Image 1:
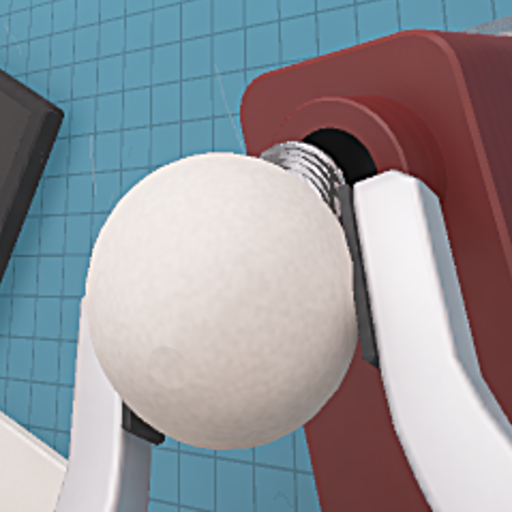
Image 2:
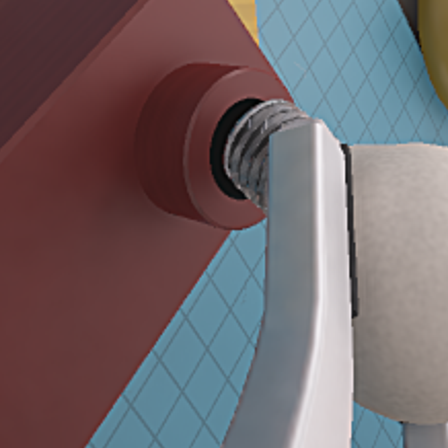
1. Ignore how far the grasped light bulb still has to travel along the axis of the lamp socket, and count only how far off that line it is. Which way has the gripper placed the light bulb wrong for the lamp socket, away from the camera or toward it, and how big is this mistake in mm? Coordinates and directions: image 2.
Toward the camera, 1.9 mm.

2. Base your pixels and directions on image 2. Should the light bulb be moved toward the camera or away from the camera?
away from the camera

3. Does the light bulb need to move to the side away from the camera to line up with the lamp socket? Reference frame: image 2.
Yes

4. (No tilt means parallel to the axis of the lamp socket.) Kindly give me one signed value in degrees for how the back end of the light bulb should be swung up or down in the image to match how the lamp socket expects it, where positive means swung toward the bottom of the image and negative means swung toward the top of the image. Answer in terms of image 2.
-22°

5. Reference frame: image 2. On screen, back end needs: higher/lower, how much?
Higher, 22°

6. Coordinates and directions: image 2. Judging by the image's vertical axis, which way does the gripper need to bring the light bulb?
Down
